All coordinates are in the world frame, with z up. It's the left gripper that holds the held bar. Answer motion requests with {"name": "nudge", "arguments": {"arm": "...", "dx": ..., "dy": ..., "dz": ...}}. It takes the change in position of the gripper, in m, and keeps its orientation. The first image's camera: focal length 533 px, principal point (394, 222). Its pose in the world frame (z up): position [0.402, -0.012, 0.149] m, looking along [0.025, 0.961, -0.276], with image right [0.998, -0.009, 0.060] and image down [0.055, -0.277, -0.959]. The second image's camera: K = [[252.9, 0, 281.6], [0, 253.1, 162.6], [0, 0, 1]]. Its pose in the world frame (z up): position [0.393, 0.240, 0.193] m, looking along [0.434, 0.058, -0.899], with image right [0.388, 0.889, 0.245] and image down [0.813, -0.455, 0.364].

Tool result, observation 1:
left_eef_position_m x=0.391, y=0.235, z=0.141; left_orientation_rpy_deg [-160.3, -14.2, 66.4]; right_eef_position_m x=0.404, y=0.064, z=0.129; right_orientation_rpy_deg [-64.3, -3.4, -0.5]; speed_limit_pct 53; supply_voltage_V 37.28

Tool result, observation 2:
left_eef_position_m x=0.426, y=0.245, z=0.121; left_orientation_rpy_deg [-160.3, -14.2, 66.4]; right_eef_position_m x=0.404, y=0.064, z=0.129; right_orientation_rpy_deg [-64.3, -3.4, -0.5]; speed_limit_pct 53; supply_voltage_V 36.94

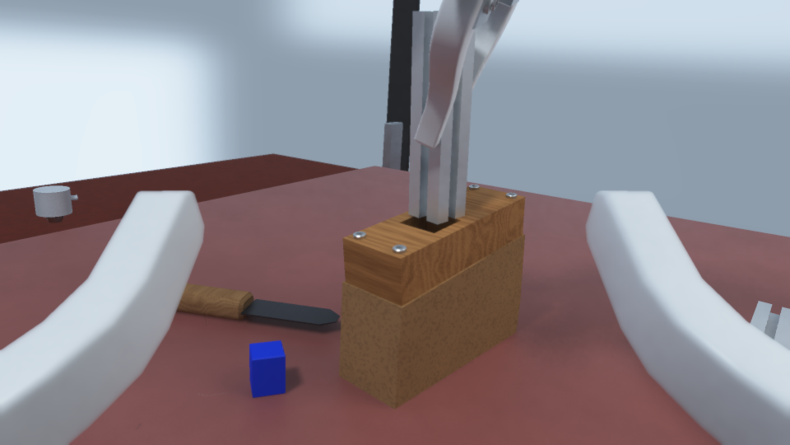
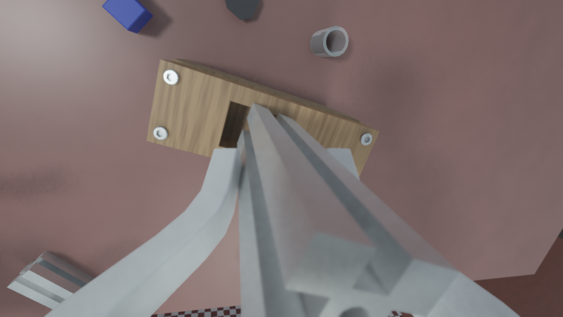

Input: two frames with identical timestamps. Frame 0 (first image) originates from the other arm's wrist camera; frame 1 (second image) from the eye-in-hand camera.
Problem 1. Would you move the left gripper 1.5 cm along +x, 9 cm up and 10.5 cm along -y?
{"name": "nudge", "arguments": {"arm": "left", "dx": 0.015, "dy": -0.105, "dz": 0.090}}
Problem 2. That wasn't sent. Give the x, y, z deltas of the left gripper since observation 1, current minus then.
x=0.035, y=0.010, z=-0.020
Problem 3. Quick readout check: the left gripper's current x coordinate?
0.426
